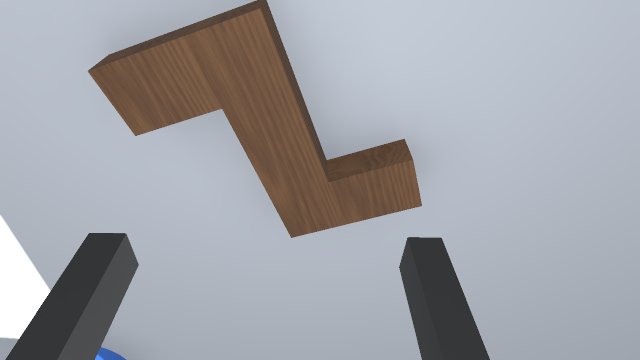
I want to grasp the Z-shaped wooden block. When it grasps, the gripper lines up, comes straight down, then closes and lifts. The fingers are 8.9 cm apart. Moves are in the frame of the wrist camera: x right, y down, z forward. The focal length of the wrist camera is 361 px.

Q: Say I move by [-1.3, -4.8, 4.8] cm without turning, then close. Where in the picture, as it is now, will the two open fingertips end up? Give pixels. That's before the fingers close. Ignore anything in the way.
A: [160, 122] and [352, 128]

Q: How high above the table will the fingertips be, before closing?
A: -0.4 cm

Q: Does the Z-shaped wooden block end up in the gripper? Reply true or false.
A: false

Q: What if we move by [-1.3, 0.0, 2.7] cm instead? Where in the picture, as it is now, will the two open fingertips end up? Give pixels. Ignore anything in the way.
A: [136, 233] and [355, 236]

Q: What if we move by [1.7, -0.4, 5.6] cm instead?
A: [230, 215] and [411, 218]
